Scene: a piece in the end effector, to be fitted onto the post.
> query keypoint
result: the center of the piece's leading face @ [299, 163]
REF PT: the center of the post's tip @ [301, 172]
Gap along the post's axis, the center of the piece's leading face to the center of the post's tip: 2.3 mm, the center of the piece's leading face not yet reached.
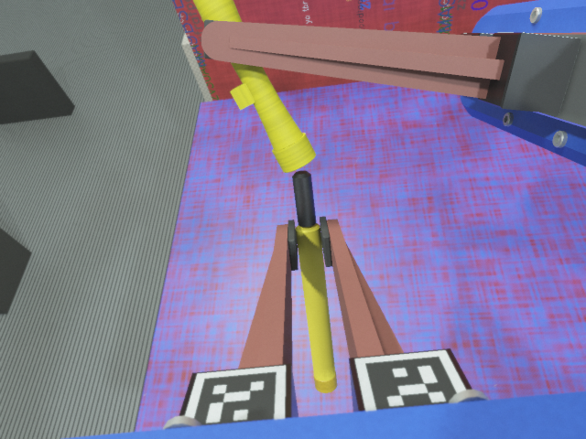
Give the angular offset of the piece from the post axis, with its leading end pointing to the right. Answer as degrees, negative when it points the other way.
21

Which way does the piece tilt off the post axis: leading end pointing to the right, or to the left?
right

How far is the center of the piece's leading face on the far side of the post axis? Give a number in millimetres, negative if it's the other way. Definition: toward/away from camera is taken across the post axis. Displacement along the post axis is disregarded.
2.9

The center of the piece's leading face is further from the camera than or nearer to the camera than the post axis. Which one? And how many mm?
further, 2.9 mm

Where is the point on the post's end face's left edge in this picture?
[295, 173]

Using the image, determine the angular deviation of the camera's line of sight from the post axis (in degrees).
74°

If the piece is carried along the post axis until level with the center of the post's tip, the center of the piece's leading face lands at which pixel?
[300, 170]

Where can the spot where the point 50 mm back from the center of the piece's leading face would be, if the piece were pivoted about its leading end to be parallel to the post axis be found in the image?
[280, 1]
